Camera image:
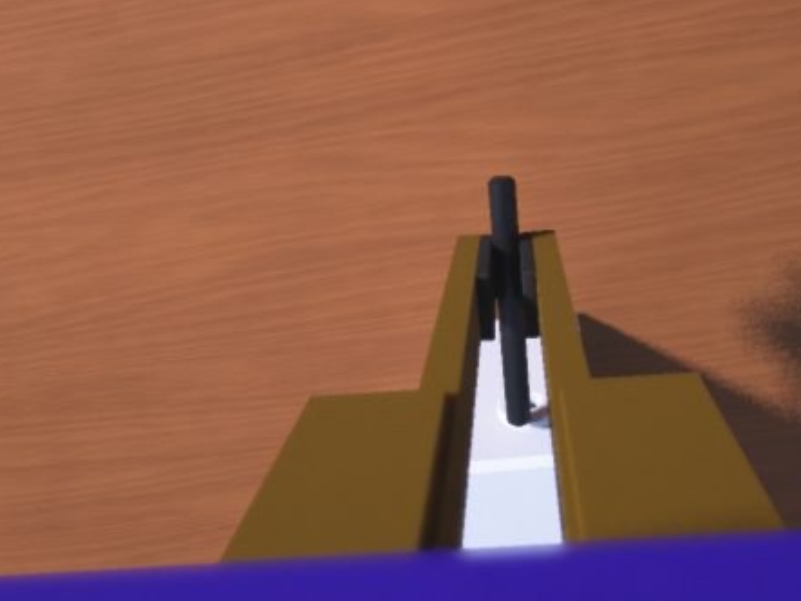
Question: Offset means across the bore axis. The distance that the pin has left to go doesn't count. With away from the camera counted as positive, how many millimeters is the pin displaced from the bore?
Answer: -8.7 mm
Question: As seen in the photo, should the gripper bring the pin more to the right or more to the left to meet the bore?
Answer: It should bring it more to the right.
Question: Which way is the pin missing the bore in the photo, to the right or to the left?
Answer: It's missing it to the left.
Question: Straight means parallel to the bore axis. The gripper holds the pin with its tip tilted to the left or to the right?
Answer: The tip is tilted to the left.
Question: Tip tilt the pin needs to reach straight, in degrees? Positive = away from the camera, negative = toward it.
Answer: +3°
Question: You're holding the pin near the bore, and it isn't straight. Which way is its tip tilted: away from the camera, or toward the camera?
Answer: toward
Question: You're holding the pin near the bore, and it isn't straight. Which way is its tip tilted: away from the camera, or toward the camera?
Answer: toward
